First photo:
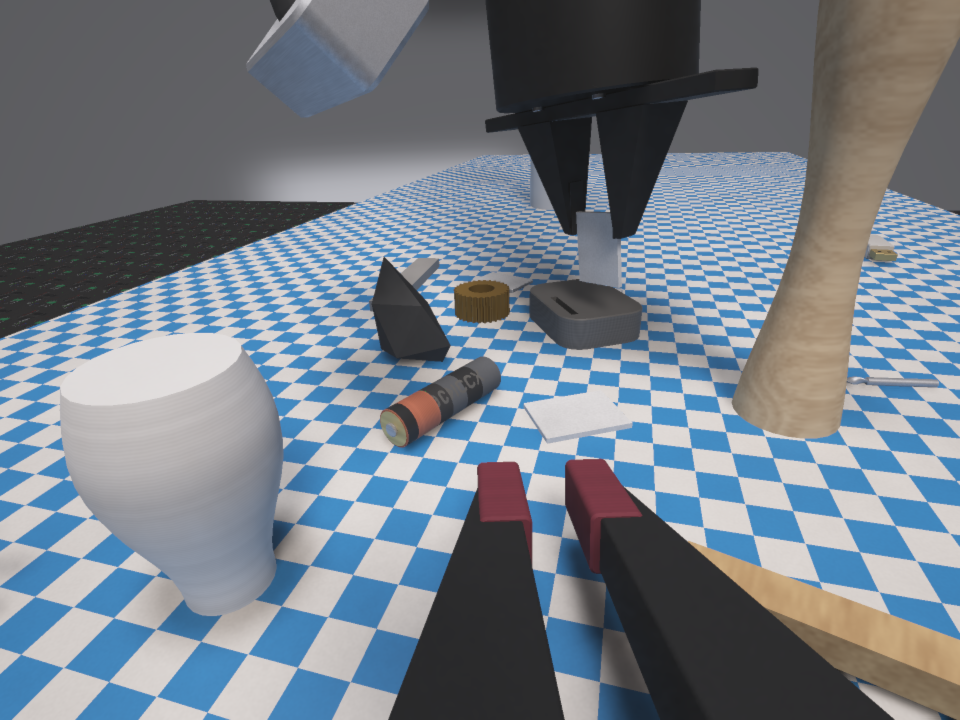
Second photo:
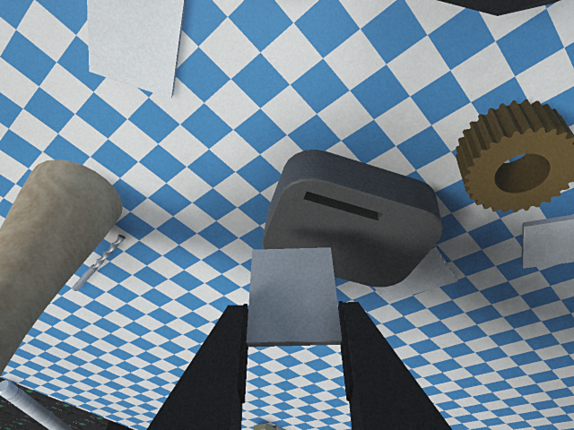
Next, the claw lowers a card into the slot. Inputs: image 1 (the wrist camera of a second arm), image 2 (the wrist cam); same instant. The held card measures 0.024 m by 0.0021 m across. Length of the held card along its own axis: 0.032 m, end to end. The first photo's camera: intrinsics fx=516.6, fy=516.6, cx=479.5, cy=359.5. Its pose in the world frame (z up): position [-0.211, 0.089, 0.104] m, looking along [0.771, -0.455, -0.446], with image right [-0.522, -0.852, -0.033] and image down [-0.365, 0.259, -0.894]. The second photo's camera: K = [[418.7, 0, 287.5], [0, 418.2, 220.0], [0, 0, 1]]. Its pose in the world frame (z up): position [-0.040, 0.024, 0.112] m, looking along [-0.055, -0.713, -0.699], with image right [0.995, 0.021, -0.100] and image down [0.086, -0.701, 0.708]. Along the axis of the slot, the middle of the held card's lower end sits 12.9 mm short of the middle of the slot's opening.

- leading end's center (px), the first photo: (599, 284)
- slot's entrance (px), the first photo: (563, 305)
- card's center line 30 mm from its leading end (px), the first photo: (597, 216)
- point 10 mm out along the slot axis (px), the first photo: (564, 285)
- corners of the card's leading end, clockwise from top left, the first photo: (579, 281), (582, 280), (621, 287), (618, 288)
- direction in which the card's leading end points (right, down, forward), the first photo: [0.12, 0.92, 0.37]
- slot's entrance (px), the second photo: (343, 206)
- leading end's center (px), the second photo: (291, 250)
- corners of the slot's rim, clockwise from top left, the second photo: (306, 191), (383, 213), (378, 220), (303, 199)
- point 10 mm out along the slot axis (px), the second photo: (343, 229)
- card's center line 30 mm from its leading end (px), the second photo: (293, 337)
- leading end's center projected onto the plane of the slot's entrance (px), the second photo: (295, 220)
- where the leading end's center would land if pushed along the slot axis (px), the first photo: (598, 310)

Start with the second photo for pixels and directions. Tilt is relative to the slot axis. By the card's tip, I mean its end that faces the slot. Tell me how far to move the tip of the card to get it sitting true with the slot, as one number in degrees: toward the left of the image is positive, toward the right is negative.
-7°

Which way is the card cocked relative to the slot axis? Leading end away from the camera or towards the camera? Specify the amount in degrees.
away, 2 degrees

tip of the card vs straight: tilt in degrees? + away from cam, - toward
+2°

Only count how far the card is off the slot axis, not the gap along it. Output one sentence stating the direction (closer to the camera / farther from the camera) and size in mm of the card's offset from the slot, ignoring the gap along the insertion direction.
The card is 8 mm farther from the camera.

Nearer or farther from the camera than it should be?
farther

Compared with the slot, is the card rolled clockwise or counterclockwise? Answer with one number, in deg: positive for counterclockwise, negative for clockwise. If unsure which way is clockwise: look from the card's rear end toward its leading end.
18

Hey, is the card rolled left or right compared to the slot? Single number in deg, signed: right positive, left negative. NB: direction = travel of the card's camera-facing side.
-18
